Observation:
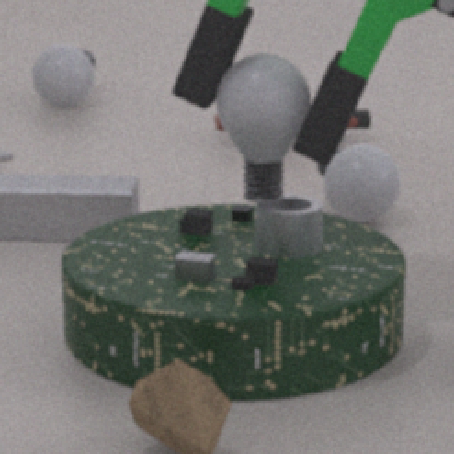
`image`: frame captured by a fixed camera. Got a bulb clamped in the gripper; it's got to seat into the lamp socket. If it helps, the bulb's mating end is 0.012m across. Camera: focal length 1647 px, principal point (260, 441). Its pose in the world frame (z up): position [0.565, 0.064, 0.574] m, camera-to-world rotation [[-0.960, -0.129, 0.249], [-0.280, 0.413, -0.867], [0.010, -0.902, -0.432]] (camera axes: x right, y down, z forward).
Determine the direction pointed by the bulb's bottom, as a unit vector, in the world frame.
[-0.02, 0.02, -1.00]
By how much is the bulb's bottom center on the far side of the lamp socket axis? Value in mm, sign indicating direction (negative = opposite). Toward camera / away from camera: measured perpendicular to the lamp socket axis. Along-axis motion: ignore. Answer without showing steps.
+5
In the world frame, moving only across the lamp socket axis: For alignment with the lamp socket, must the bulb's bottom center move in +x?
No
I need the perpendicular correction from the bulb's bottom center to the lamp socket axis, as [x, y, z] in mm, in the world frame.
[-8.5, 2.6, 0.0]
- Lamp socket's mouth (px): (289, 204)
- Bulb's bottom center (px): (263, 197)
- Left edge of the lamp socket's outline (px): (268, 203)
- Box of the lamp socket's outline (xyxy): [268, 197, 311, 210]
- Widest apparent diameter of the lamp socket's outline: 44 px
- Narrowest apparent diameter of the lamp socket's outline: 13 px
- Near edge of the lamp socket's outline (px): (290, 210)
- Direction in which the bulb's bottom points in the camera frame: [0.00, 0.91, 0.41]
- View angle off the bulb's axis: 74 deg
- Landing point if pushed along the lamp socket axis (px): (263, 198)
